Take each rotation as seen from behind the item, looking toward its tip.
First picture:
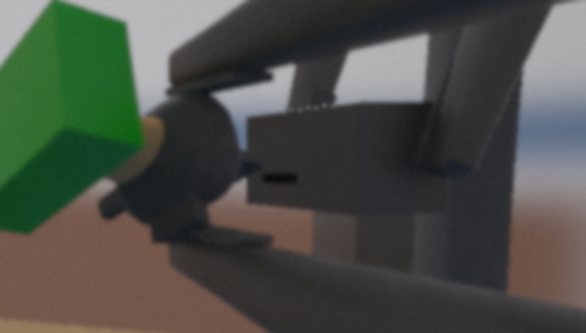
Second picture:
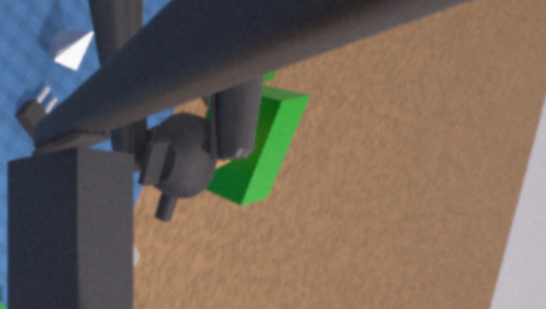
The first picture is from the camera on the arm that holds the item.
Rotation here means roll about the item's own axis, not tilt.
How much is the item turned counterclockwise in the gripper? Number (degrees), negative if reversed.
+26
